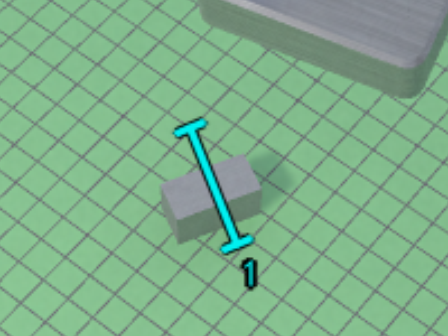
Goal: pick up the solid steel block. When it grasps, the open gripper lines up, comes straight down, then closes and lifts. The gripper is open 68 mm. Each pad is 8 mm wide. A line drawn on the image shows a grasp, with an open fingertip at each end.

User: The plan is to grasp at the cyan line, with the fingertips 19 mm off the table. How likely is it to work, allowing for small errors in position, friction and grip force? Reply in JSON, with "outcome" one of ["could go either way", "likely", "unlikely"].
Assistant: {"outcome": "likely"}
